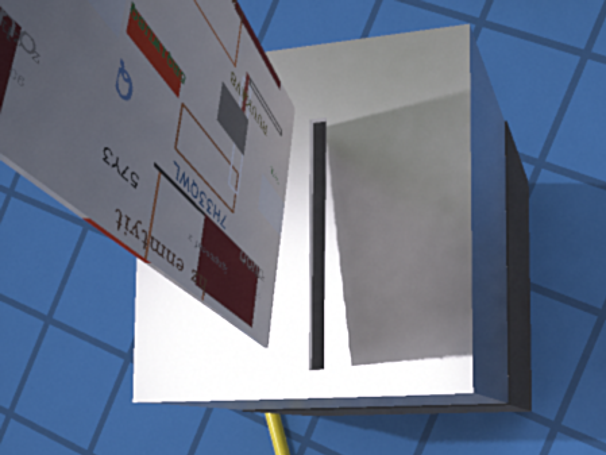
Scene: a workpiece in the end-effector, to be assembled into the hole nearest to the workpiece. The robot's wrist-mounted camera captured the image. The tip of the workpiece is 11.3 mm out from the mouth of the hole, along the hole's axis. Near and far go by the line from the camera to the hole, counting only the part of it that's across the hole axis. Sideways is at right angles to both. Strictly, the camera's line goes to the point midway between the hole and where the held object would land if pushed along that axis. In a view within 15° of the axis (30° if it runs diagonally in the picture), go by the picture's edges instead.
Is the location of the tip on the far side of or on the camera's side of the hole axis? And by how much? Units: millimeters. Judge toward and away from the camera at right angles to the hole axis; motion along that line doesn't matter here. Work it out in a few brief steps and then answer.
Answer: Tip at [281, 222], hole at [317, 243]
Gap along the axis ≈ 11.3 mm
Pushed straight in, it lands at [311, 241]
Its miss has a component of 6.1 px away from the camera
Scale that way ≈ 4.08 px/mm
Offset = 6.1 / 4.08 = 1.5 mm
=> 1.5 mm to the far side
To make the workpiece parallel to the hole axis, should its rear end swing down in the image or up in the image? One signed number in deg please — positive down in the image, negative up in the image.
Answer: +13
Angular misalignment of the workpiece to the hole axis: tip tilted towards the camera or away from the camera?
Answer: Away
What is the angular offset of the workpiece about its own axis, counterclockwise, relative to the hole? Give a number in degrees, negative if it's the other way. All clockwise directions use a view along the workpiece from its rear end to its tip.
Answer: 0
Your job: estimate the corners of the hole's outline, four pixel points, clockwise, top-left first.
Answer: [312, 121], [324, 119], [322, 368], [310, 368]
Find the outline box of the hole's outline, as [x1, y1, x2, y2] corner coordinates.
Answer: [310, 119, 324, 368]
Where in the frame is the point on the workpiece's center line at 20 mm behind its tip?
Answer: [230, 158]
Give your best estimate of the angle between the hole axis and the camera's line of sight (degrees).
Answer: 35
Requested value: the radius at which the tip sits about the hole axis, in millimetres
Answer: 1.6
